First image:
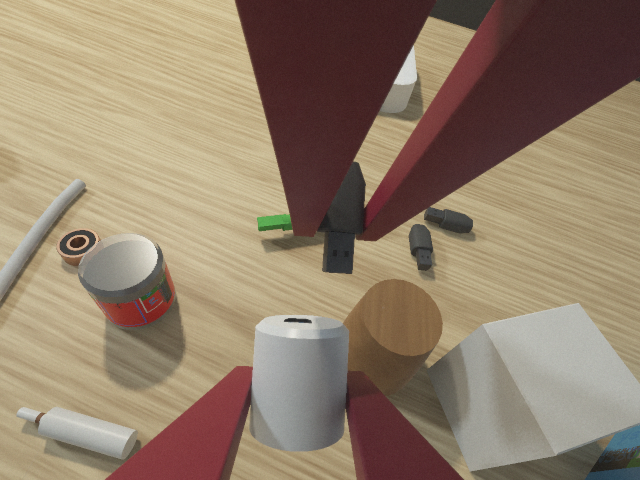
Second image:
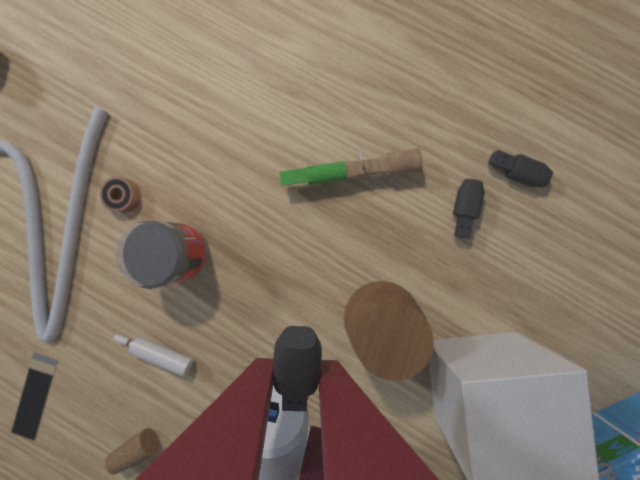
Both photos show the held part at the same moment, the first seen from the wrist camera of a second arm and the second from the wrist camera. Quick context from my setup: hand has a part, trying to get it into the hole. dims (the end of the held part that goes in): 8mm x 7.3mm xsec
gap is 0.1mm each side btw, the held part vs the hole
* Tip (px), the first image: (335, 272)
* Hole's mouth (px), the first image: (298, 320)
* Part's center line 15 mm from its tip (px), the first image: (338, 222)
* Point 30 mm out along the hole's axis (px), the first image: (303, 221)
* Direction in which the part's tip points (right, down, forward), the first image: [-0.07, 1.00, -0.05]
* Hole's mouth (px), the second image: (268, 410)
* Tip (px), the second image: (294, 400)
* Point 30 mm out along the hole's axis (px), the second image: (266, 360)
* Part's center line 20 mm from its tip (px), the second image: (297, 364)
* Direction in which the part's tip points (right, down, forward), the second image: [-0.08, 0.81, 0.58]
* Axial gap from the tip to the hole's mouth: 15.0 mm
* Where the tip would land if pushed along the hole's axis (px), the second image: (293, 423)
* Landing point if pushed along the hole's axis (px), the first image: (332, 323)

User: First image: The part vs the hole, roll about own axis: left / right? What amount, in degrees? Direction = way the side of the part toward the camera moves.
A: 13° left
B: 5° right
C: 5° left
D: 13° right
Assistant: D

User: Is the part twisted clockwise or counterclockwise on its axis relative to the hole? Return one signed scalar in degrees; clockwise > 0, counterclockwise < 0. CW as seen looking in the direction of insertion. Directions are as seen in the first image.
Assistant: -13

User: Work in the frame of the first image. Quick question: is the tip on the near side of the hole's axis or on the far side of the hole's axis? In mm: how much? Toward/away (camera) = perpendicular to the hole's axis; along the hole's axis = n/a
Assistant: Near side, 2.0 mm

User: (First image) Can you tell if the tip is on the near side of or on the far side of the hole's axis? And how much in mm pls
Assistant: Near side, 2.0 mm
